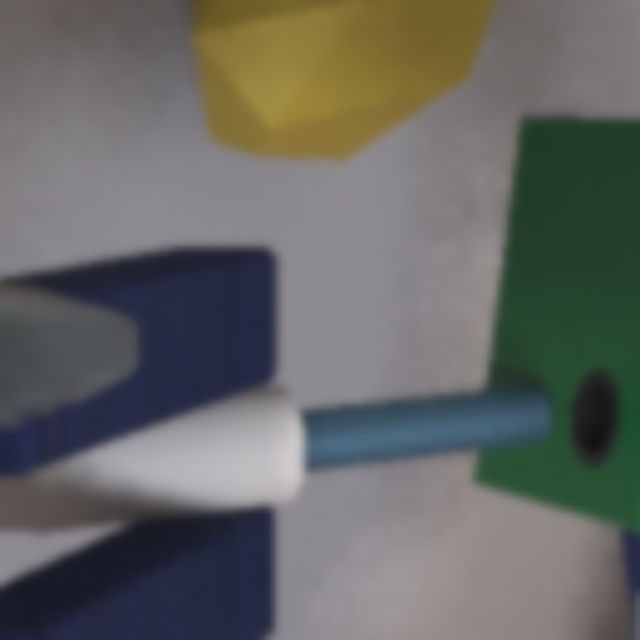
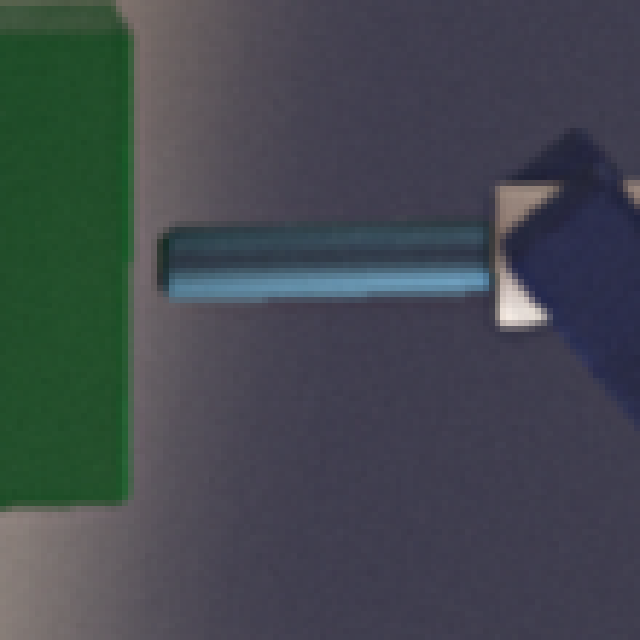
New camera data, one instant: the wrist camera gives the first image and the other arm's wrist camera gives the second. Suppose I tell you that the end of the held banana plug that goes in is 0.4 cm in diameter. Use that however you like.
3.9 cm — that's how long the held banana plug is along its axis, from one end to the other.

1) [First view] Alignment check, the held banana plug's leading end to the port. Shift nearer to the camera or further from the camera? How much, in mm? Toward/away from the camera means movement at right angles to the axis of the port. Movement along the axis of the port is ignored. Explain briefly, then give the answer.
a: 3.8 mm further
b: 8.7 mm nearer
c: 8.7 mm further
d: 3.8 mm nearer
The first view: tip at [545, 412], port at [595, 418]
The second view: tip at [159, 263], port at [126, 334]
Let g be the gap along the axis, d the offset away from the first view's camera, and s the offset downward in the first view
s ≈ -0.2 mm
In the first view it looks 3.3 mm out along the axis: 0.87 g + 0.5 d = 3.3
In the second view it looks -3.7 mm across the axis (down is positive): -0.97 d + 0.26 s = -3.7
Solving: g = 1.6 mm, d = 3.8 mm
Final answer: d
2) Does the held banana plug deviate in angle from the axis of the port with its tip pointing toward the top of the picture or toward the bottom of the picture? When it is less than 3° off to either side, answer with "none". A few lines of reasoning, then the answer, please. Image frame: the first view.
Tip at [545, 412]
30 mm back along its center line: [82, 466]
If it were straight, that would be at [92, 387]
The difference has a component of 79.6 px toward the bottom of the picture
At about 17.07 px/mm, that's 79.6 / 17.07 = 4.7 mm
Its back end leans asin(4.7 / 30) = 9° that way, so its tip points toward the top of the picture
Final answer: up
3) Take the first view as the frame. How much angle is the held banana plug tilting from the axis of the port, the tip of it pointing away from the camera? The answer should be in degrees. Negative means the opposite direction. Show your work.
If it were straight, the held banana plug would be seen about 61° from end-on
It's seen about 64° from end-on
Its back end leans 64 - 61 = 3° further from the camera, so its tip points nearer to the camera
Final answer: -3
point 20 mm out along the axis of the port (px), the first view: [308, 402]
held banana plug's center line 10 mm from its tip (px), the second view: [348, 258]
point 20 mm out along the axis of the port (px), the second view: [497, 324]
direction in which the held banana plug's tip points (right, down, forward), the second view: [-1.00, 0.02, -0.10]
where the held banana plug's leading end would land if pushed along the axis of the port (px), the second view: [127, 264]
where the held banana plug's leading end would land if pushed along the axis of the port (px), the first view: [567, 413]
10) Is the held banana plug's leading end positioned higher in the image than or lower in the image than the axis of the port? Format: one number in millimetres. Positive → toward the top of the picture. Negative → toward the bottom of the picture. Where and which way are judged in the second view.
+3.7
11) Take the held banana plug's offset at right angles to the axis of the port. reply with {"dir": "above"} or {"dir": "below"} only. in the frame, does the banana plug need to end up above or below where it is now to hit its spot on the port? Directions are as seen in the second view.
{"dir": "below"}
